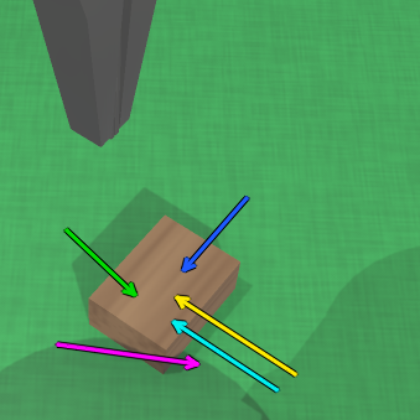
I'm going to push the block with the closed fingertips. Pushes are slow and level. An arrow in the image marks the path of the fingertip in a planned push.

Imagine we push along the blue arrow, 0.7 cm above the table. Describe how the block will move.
It slides along with almost no turn.
